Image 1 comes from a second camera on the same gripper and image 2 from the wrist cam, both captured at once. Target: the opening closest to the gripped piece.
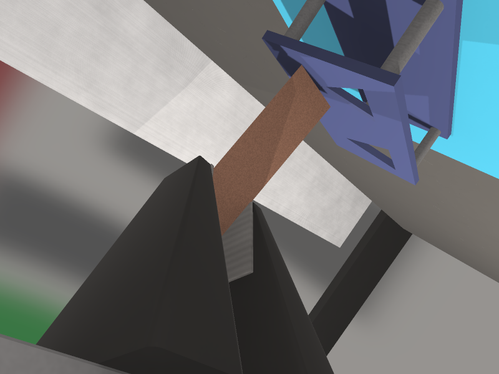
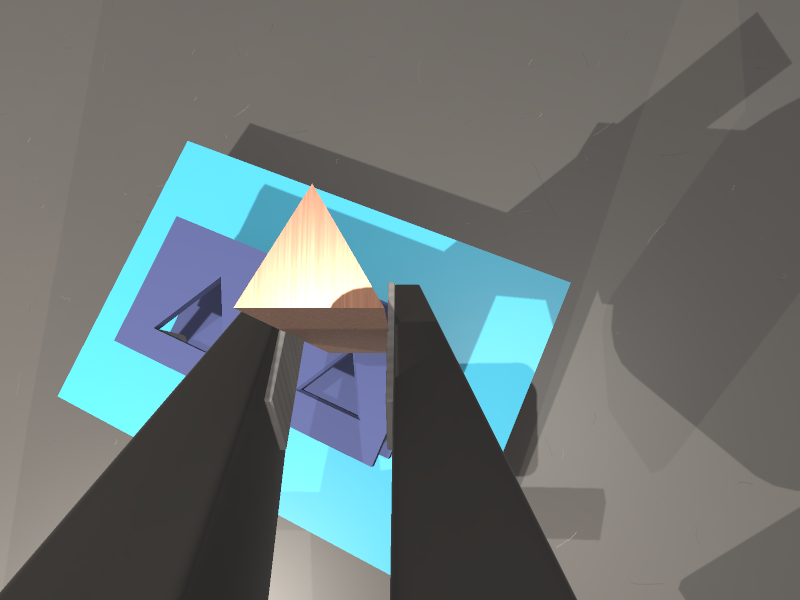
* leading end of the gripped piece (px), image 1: [306, 85]
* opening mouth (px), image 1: [352, 99]
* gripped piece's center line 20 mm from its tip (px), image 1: [269, 129]
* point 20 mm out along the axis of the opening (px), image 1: [316, 152]
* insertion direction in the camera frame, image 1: [0.55, -0.83, -0.06]
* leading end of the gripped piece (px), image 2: [361, 334]
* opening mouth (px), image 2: [336, 384]
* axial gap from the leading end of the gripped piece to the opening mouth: 1.9 mm
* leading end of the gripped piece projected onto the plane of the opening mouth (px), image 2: [362, 335]
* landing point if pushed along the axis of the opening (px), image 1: [309, 80]
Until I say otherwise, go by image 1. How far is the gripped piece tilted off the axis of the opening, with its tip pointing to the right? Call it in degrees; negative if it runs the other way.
6
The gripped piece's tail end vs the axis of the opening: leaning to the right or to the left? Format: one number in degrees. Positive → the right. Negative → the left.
-6
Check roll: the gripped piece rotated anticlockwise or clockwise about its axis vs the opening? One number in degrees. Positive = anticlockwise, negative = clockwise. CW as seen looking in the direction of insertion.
24
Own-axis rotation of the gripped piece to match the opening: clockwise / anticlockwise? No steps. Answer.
clockwise
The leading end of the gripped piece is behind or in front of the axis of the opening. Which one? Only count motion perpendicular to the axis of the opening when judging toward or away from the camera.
behind
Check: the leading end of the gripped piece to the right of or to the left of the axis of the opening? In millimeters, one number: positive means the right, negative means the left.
-14.9
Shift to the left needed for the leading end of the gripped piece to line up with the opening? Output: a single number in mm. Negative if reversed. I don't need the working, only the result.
-14.9
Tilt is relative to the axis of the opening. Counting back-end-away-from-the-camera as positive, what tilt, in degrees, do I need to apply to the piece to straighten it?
7 degrees
